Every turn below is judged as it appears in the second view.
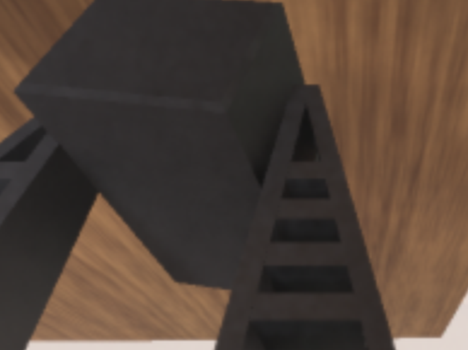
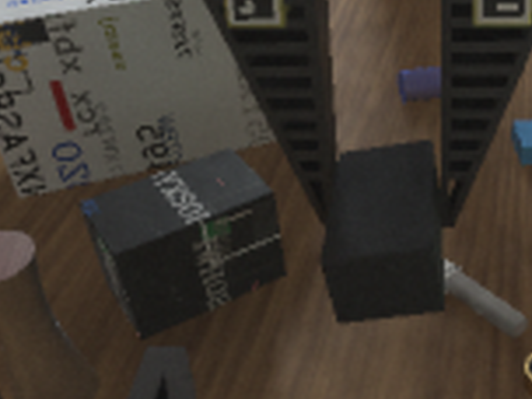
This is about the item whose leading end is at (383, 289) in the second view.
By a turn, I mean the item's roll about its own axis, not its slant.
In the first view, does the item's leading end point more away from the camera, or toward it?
away
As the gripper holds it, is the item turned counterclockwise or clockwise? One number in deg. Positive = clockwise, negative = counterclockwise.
-8
